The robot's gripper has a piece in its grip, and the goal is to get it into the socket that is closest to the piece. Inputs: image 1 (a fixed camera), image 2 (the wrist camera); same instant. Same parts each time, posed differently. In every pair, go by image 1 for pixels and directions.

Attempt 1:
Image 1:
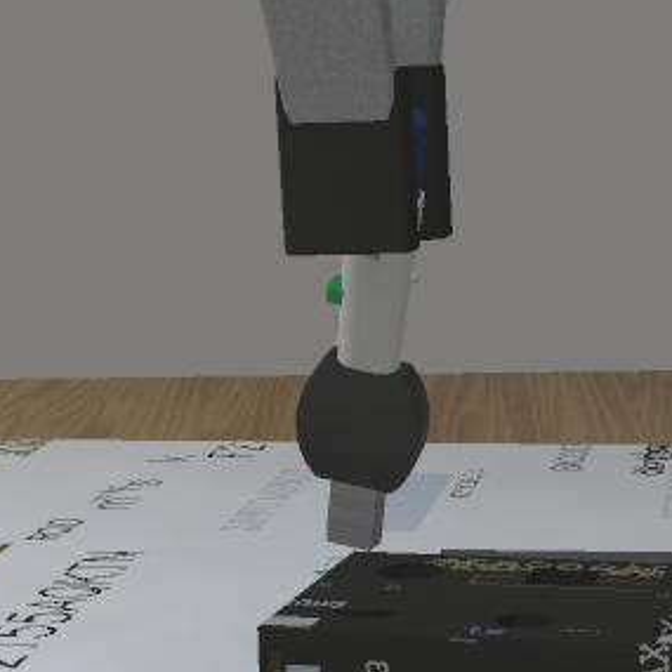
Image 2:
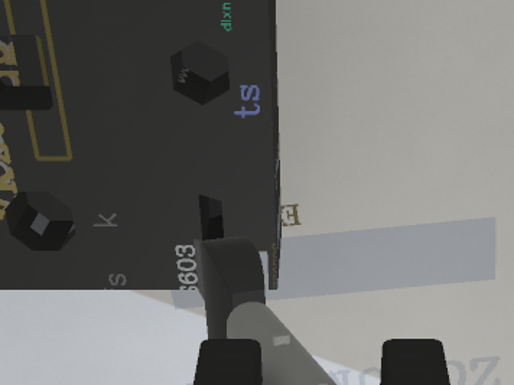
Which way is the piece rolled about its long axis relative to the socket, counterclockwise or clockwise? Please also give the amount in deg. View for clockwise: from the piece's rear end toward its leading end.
0°
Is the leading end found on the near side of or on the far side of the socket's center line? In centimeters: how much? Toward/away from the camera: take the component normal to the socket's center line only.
far side, 0.1 cm
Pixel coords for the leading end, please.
x=350, y=542
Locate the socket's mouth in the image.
x=363, y=613
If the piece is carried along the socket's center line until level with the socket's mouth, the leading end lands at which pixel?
x=352, y=612

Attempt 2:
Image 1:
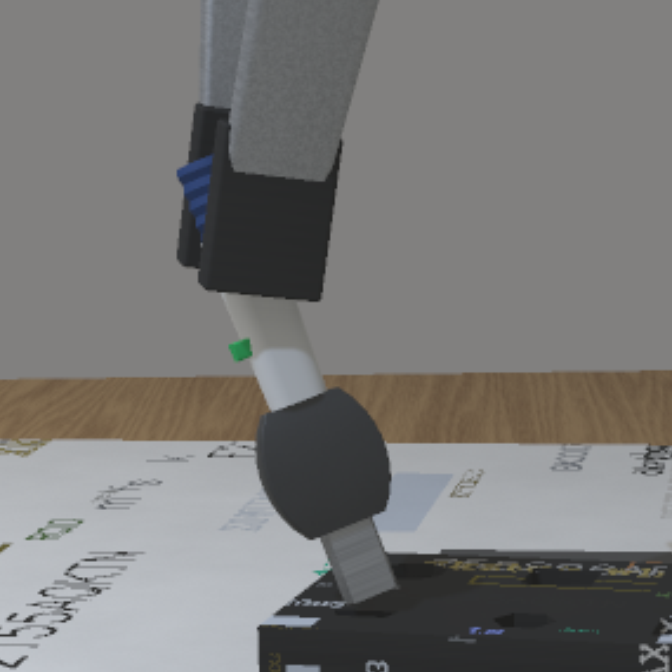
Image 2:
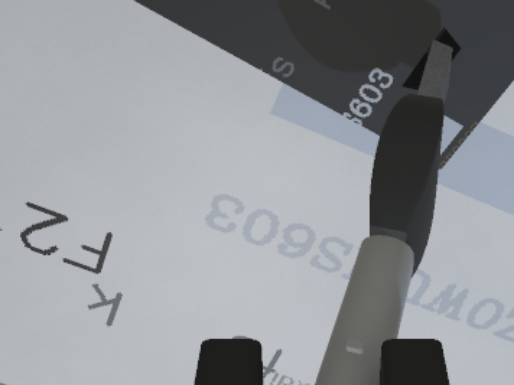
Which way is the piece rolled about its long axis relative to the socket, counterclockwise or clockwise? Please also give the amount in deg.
counterclockwise, 30°
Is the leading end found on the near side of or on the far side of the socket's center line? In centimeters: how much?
near side, 0.1 cm
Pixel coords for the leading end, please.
x=373, y=595
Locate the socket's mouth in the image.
x=363, y=613
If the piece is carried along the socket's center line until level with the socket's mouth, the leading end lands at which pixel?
x=374, y=614
